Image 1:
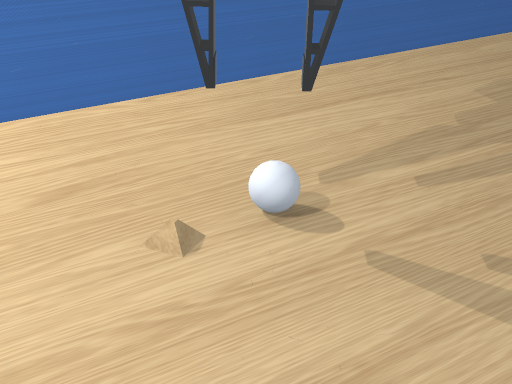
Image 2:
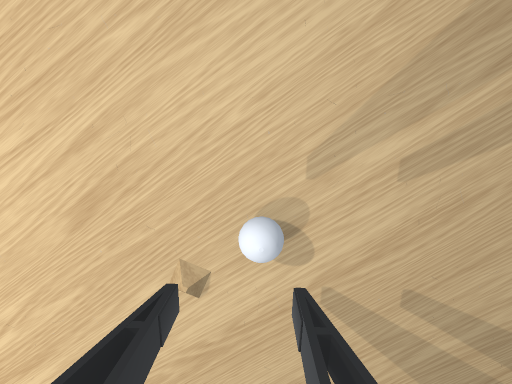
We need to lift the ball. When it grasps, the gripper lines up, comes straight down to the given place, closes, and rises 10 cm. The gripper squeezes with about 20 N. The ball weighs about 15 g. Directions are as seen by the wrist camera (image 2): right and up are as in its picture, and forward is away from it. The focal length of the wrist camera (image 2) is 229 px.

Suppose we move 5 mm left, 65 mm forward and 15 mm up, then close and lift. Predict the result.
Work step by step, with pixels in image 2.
Open fingertips: [199, 240] and [272, 242]
Their height above the table: 24 mm
Way in: a finger hits the ball at [273, 248].
Answer: A finger hits the ball on the way in.

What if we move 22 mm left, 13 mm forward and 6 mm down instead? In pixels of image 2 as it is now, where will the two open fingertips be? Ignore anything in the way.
[147, 298] and [249, 301]

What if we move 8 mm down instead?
[178, 313] and [292, 316]
